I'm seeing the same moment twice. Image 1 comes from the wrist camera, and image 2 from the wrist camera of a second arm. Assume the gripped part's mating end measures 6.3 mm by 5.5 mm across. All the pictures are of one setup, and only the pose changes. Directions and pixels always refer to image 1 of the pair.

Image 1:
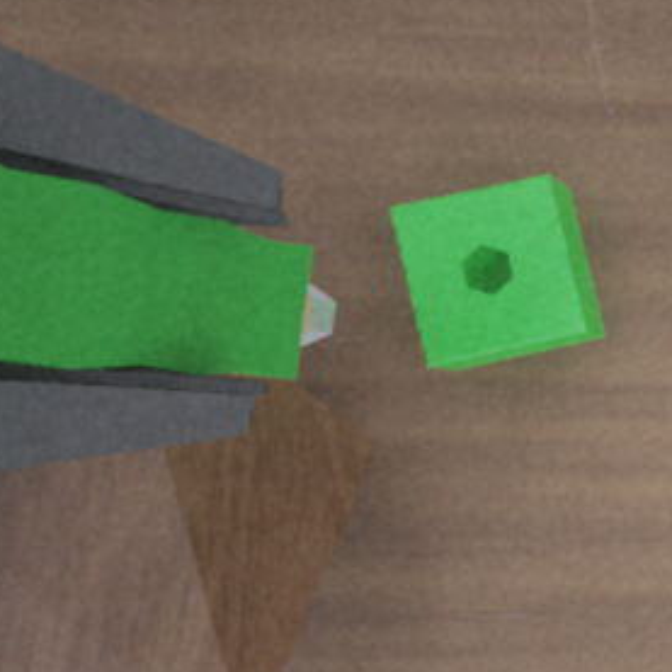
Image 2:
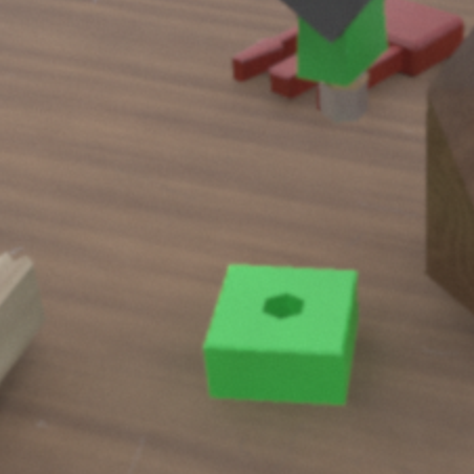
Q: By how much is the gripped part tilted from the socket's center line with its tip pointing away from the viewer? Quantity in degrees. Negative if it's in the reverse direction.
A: 0
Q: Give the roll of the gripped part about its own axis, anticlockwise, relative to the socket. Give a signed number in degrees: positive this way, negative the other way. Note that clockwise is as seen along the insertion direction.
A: -20
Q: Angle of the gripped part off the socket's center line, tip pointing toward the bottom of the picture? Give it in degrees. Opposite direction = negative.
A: 0
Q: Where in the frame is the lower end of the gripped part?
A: (306, 315)
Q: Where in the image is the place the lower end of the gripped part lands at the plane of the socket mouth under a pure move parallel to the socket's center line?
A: (428, 334)

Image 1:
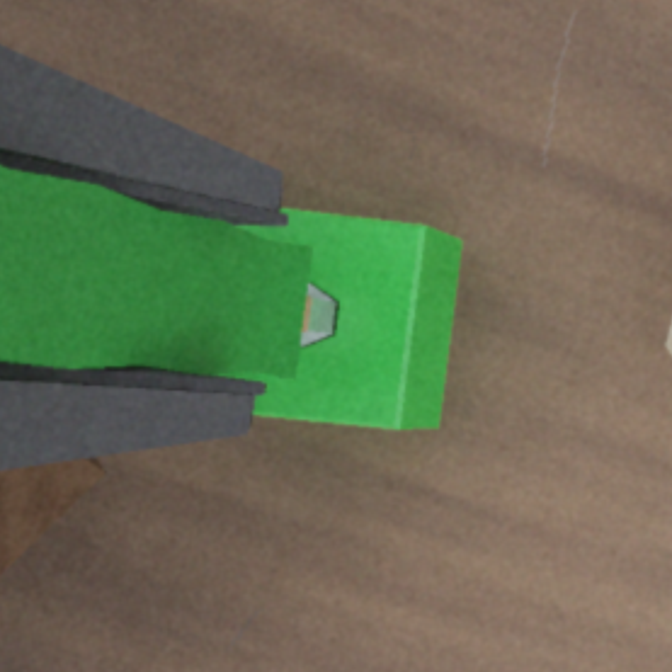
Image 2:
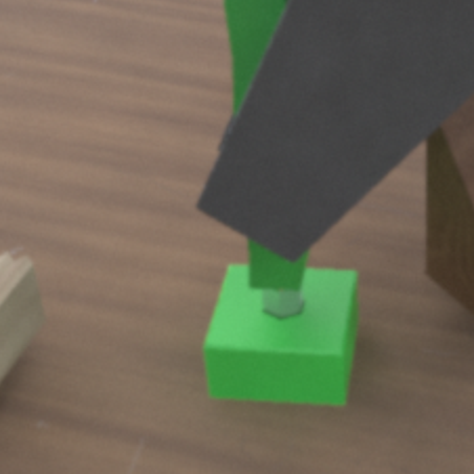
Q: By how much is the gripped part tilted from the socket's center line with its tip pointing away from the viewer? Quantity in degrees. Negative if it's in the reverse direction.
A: 0
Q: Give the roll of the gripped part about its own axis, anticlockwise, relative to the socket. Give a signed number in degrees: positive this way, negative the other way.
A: 0
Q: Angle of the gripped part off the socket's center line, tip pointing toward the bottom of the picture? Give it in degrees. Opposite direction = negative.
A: 0
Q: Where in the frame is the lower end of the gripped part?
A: (306, 315)
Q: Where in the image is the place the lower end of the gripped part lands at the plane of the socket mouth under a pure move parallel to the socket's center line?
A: (306, 315)

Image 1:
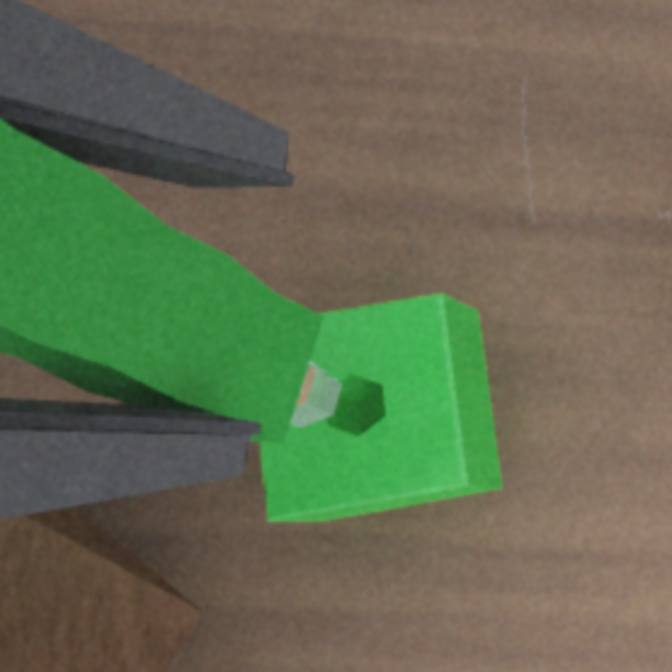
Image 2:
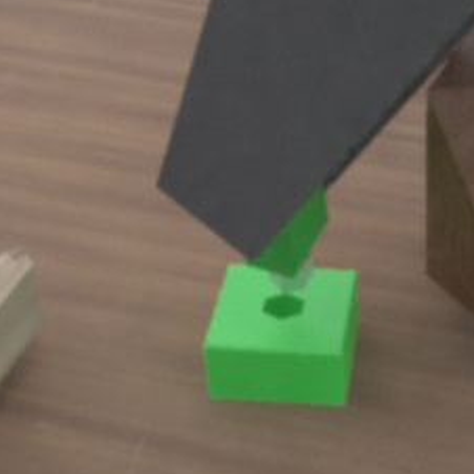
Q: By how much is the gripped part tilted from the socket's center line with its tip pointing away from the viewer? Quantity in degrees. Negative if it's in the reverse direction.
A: -5
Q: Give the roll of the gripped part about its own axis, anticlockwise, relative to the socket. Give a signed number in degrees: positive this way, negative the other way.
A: -16
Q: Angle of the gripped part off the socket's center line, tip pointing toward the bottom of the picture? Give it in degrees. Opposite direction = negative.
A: +10
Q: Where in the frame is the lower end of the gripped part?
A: (310, 397)
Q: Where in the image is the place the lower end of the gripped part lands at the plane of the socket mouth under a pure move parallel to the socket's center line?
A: (340, 403)

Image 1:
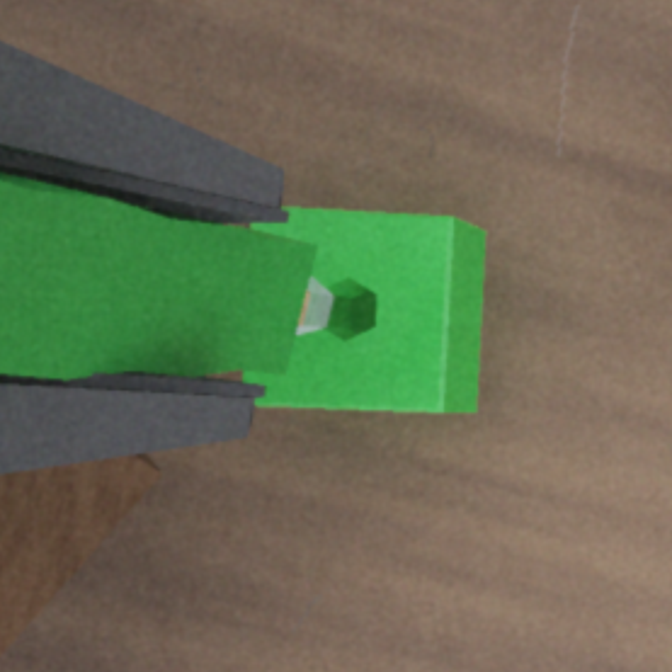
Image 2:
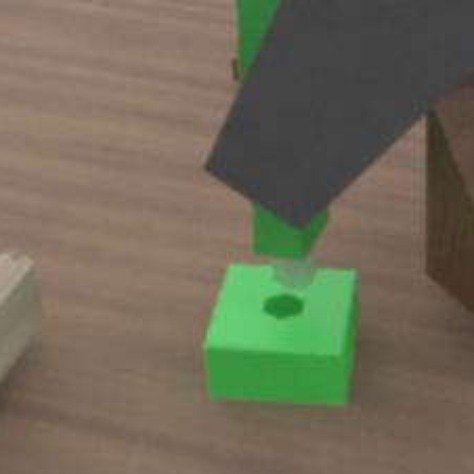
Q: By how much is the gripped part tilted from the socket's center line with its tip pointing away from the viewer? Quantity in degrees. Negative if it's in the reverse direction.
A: +1
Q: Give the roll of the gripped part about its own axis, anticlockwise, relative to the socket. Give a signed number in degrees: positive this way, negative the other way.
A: -11
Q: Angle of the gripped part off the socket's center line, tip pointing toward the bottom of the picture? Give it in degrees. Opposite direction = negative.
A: -2
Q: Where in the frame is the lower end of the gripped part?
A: (302, 305)
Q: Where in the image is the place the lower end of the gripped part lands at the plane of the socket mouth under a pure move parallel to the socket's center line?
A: (327, 309)

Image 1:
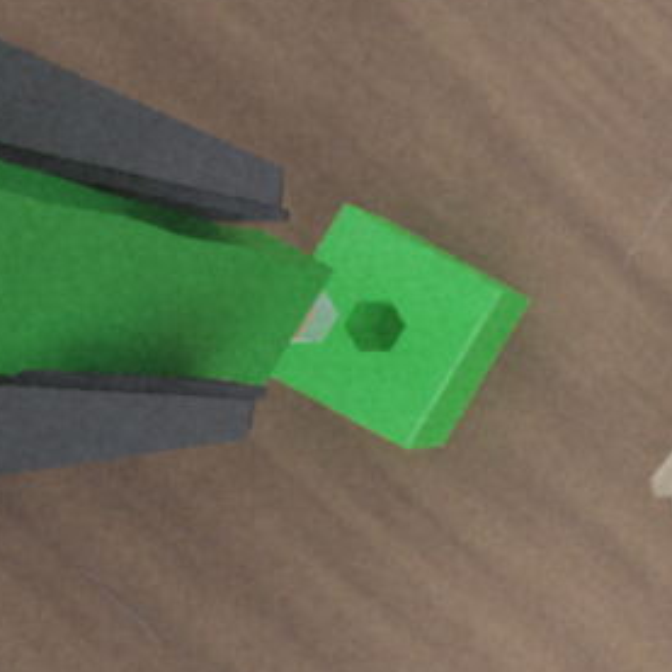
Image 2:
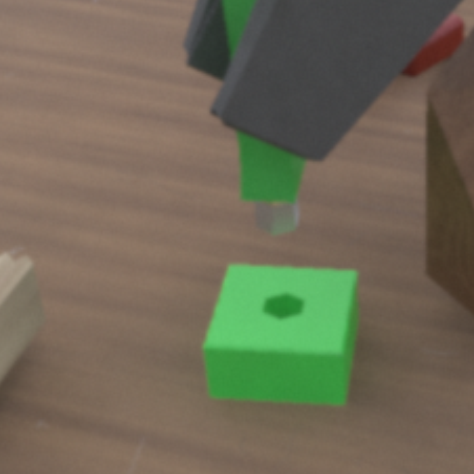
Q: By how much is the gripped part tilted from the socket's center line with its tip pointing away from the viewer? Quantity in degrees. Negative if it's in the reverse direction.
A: 0
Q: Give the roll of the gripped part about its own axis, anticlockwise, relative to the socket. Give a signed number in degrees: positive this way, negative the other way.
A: 0
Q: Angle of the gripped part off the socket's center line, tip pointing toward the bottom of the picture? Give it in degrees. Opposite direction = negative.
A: 0
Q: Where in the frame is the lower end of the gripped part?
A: (306, 315)
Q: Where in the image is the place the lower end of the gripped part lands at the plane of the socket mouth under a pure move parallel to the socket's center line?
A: (375, 326)
